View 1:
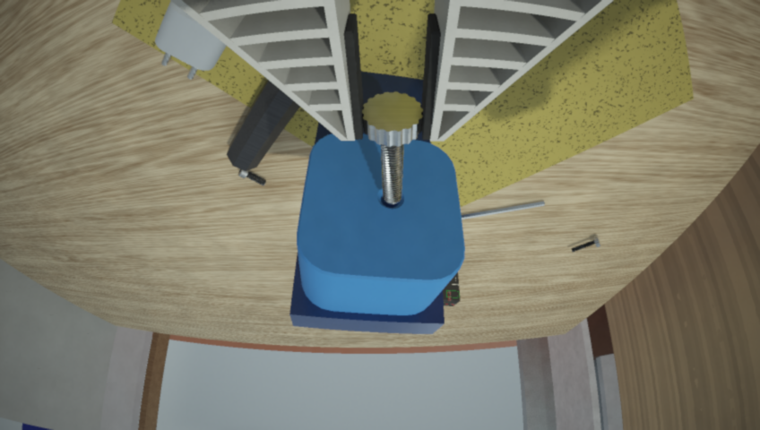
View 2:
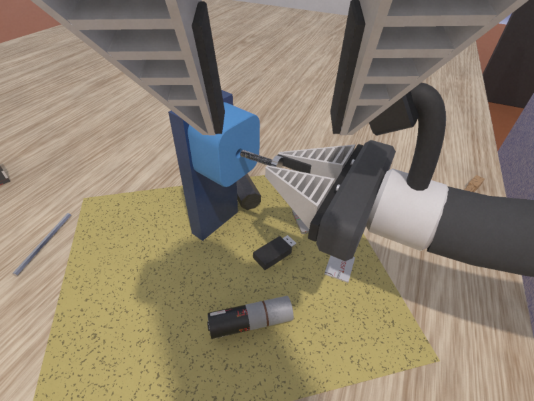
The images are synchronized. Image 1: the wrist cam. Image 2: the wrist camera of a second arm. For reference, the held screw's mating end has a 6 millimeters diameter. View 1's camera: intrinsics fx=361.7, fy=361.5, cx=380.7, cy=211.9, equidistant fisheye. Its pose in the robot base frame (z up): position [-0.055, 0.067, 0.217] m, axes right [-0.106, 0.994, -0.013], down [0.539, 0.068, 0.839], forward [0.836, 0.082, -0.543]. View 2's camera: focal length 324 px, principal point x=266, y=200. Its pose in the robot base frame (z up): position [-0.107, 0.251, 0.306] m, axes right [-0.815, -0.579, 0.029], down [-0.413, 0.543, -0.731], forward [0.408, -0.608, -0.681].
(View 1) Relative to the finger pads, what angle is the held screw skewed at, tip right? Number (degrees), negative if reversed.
0

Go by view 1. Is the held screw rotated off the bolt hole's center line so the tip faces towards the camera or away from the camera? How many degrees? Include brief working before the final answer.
If it were straight, the held screw would be seen about 37° from end-on
It's seen about 35° from end-on
Its rear end leans 37 - 35 = 2° towards the camera, so its tip points away from the camera
Answer: away, 2 degrees

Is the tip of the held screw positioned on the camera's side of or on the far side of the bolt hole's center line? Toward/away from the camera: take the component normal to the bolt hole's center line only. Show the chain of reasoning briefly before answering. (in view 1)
View 1: tip at x=392, y=196, bolt hole at x=390, y=197
View 2: tip at x=241, y=153, bolt hole at x=239, y=153
Let g be the gap along the axis, d the offset away from view 1's camera, and s the offset to the right in view 1
s ≈ 0.4 mm
In view 1 it looks 0.3 mm out along the axis: 0.59 g + 0.8 d = 0.3
In view 2 it looks -1.3 mm across the axis (down is positive): 0.87 d + 0.49 s = -1.3
Solving: g = 2.8 mm, d = -1.7 mm
Answer: camera's side

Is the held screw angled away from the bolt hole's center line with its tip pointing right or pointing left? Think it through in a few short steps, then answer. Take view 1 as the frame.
Tip at x=392, y=196
30 mm back along its center line: x=392, y=125
If it were straight, that would be at x=413, y=126
The difference has a component of 20.4 px left
At about 4.1 px/mm, that's 20.4 / 4.1 = 5.0 mm
Its rear end leans asin(5.0 / 30) = 10° that way, so its tip points right
Answer: right
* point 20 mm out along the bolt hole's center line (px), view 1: x=403, y=155
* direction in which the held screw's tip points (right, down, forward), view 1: [0.02, 0.54, 0.84]
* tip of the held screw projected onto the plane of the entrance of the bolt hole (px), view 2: x=239, y=151
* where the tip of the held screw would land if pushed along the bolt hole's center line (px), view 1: x=390, y=201
